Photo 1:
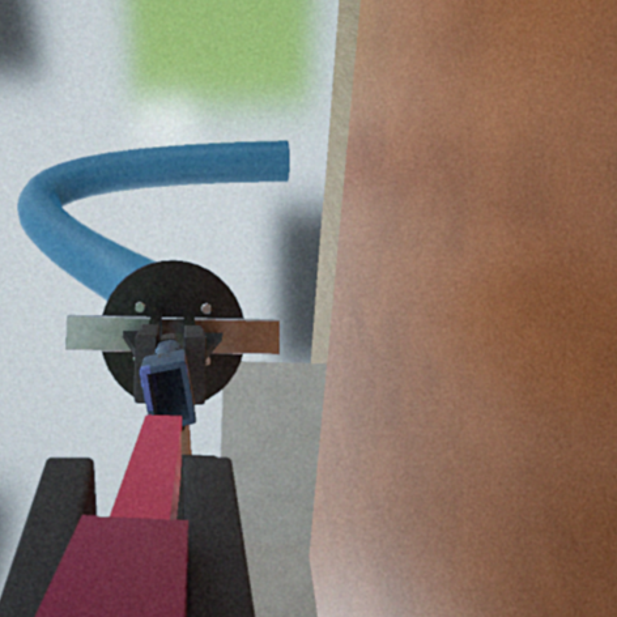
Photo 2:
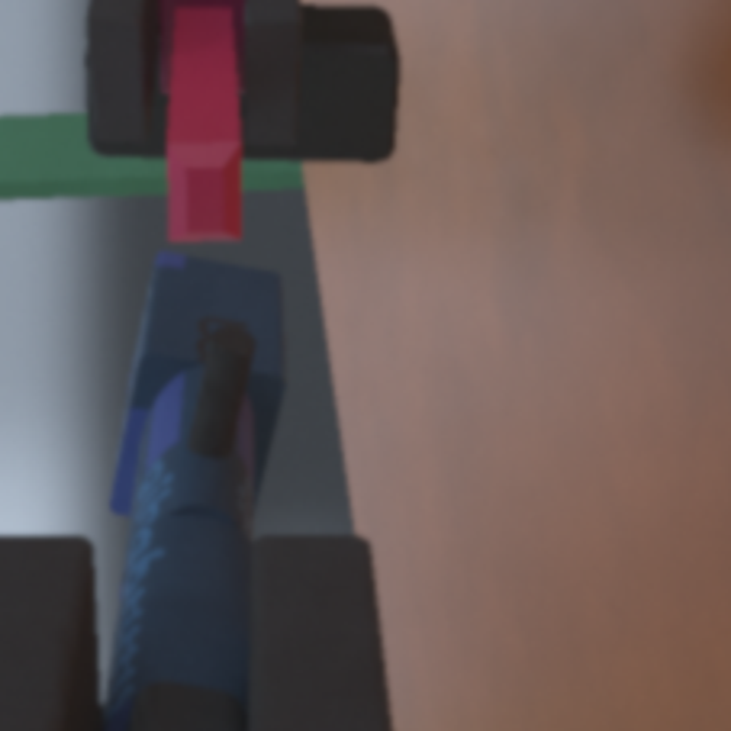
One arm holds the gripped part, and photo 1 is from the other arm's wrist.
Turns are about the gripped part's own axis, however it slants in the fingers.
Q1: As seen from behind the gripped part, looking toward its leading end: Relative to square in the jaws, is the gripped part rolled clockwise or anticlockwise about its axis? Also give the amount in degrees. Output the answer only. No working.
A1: 12 degrees clockwise
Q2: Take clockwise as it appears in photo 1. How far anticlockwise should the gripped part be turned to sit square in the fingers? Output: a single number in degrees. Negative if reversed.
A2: -12
